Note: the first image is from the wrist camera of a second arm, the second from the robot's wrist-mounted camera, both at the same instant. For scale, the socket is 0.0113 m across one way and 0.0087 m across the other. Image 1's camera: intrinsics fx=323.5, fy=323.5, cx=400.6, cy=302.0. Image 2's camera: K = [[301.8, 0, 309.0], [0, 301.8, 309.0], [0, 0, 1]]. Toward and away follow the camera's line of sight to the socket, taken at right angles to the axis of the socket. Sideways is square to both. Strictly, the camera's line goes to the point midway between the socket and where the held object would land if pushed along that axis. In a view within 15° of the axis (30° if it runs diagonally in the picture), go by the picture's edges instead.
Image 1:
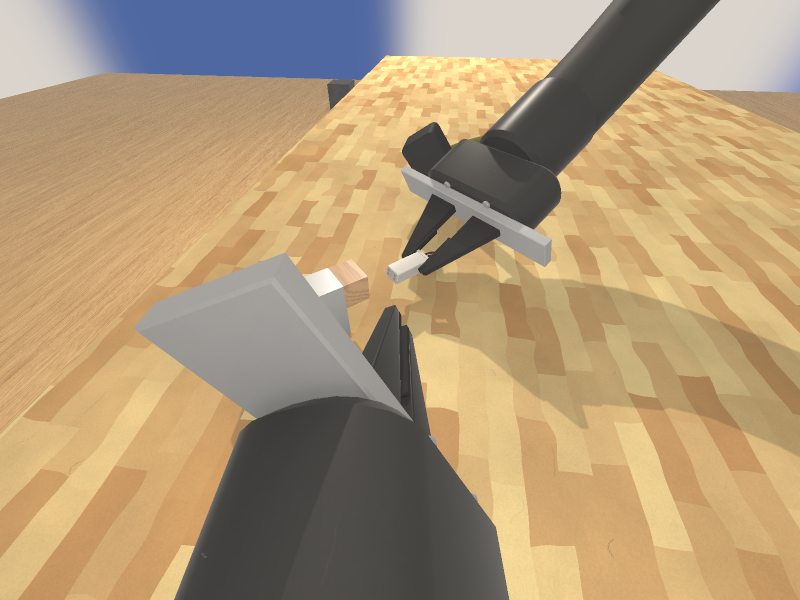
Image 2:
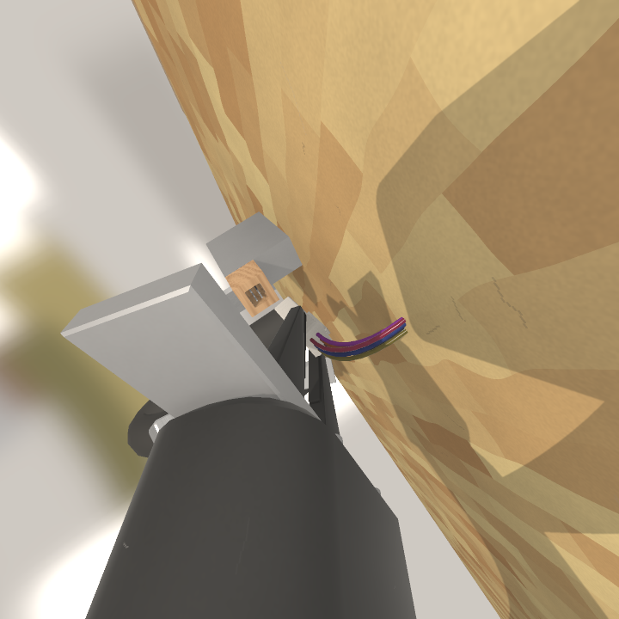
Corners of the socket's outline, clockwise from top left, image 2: (244, 292), (259, 282), (269, 298), (255, 308)
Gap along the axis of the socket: 21.8 mm
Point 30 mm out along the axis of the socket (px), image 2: (280, 329)
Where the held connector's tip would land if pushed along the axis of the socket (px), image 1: (361, 288)
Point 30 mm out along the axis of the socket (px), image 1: (402, 261)
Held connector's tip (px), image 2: (287, 310)
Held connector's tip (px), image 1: (391, 275)
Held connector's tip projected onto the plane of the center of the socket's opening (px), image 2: (270, 287)
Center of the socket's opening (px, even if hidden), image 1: (360, 278)
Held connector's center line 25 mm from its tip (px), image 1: (420, 261)
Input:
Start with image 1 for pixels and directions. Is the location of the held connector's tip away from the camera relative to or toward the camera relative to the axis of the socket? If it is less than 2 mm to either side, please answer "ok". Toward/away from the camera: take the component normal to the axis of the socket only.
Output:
Away
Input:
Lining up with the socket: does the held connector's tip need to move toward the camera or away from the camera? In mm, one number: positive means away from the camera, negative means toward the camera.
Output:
-5.2
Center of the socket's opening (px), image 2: (257, 295)
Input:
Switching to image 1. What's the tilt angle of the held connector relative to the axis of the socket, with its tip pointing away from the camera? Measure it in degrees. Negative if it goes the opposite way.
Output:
-7
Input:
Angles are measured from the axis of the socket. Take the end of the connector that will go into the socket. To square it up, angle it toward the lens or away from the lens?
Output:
Away from the lens
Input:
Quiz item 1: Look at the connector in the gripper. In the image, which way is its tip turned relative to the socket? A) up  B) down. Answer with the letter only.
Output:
B
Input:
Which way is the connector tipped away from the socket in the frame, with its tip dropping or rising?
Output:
dropping
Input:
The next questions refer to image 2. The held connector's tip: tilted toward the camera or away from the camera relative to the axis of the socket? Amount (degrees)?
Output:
Away, 6 degrees
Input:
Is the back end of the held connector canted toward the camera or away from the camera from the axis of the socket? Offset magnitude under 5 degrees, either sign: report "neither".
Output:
Toward
